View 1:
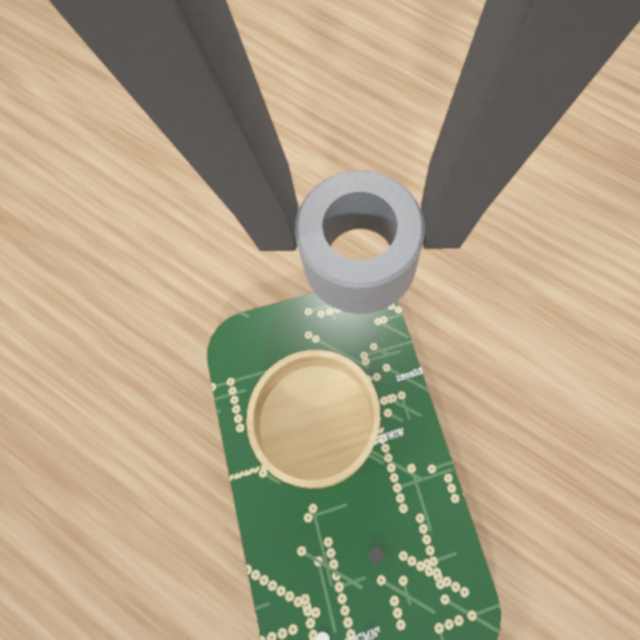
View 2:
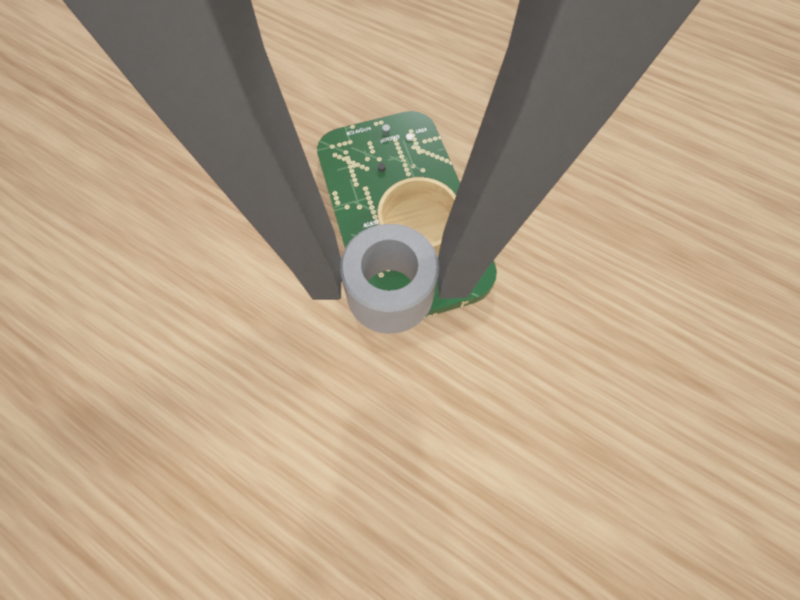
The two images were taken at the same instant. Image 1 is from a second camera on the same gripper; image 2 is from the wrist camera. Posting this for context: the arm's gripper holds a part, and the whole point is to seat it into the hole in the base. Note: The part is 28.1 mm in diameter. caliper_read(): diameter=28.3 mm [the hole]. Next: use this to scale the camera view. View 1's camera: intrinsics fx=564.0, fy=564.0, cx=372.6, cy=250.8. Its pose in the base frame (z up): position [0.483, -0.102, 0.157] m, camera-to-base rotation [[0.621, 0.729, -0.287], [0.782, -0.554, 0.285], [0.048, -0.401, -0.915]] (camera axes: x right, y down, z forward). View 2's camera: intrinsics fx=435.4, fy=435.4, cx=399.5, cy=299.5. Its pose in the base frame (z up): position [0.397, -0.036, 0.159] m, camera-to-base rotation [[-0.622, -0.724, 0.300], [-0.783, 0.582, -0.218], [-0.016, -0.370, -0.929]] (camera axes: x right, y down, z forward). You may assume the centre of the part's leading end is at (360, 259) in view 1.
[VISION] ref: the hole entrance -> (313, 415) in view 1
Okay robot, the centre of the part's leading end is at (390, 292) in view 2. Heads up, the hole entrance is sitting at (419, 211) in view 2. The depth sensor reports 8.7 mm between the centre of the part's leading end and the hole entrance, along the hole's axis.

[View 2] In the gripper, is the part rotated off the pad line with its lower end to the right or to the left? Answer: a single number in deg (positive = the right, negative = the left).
0.0
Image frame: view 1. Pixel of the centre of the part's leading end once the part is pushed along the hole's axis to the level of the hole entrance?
(359, 272)
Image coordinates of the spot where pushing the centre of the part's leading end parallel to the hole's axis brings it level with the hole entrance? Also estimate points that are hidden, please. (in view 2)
(390, 302)
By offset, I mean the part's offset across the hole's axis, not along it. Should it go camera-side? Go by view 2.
No.
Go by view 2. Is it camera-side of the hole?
Yes.
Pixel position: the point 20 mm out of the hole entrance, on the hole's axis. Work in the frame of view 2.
(420, 177)
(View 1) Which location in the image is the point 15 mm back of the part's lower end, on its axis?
(360, 234)
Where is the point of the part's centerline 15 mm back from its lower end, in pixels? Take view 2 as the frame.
(389, 272)
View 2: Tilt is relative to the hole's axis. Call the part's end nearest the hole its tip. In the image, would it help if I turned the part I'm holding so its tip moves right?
Yes
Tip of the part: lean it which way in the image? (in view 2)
Right
